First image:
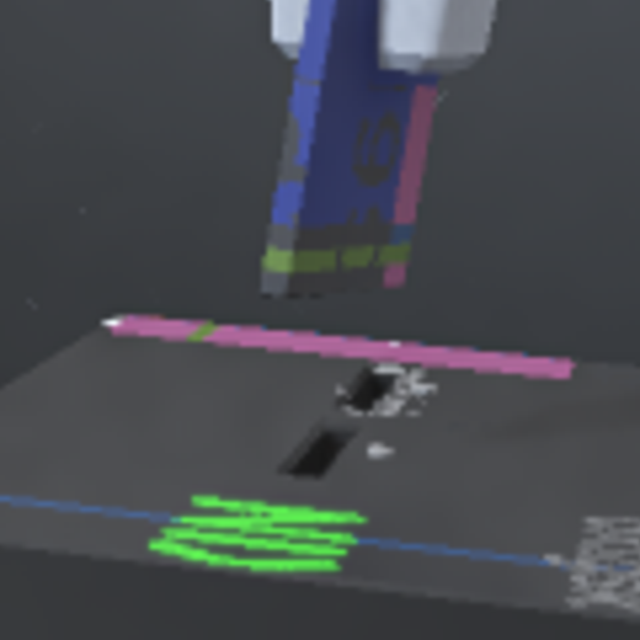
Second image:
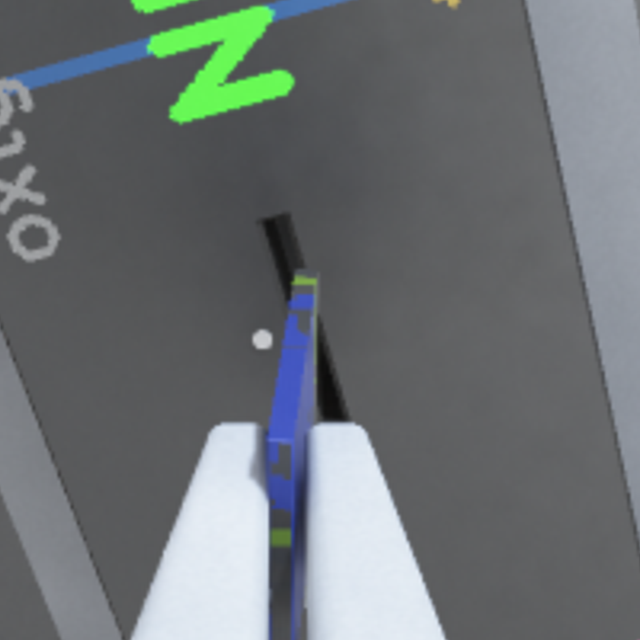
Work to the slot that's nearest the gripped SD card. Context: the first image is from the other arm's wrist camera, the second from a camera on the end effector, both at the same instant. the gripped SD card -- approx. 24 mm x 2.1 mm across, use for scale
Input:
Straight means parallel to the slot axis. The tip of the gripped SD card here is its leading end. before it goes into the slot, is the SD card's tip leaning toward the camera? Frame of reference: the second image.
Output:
yes
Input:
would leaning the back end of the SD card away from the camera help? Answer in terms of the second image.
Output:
no
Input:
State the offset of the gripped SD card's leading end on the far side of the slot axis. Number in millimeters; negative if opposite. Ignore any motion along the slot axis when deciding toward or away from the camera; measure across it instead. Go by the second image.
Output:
0.0
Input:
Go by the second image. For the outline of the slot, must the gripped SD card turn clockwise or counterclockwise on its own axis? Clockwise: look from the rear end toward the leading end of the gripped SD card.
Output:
Counterclockwise
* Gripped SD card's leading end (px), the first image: (334, 290)
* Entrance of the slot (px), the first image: (321, 447)
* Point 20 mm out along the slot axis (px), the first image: (341, 194)
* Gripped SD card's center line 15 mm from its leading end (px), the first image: (366, 100)
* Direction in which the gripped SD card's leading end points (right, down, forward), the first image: [-0.16, 0.98, 0.12]
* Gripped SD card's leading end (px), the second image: (306, 380)
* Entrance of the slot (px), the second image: (305, 328)
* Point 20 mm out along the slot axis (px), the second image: (307, 415)
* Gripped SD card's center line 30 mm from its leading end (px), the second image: (282, 552)
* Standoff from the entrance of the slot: 12.5 mm
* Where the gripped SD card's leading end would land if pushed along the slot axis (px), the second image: (305, 327)
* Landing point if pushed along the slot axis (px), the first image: (321, 447)
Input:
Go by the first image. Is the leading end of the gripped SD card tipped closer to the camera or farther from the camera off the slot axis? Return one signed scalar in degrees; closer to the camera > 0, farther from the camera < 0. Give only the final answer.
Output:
+0.7
